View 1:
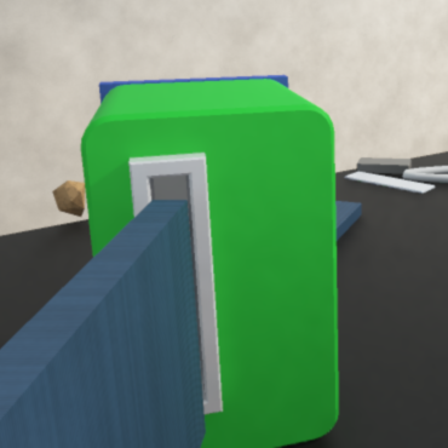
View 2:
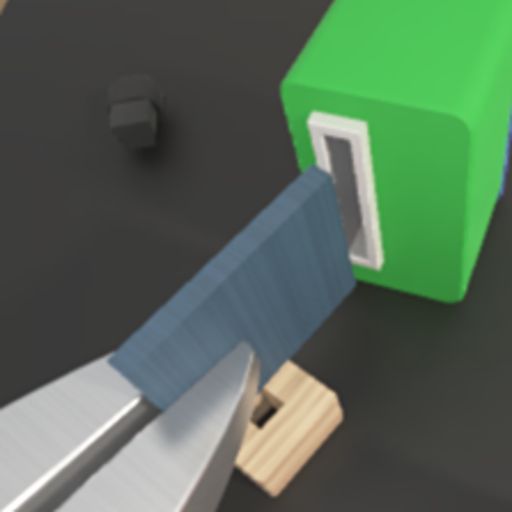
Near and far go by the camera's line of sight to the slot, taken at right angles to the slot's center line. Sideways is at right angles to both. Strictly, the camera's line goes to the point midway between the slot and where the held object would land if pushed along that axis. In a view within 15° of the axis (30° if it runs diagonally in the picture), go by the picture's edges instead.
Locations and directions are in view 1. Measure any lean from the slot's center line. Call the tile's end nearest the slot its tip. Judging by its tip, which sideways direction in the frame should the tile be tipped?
Left

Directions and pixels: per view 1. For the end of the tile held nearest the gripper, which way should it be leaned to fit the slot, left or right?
right

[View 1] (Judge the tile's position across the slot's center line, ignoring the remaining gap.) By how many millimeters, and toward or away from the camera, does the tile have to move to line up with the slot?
1.3 mm toward the camera.

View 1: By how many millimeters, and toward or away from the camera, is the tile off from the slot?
1.3 mm away from the camera.

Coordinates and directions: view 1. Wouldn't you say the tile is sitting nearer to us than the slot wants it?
No
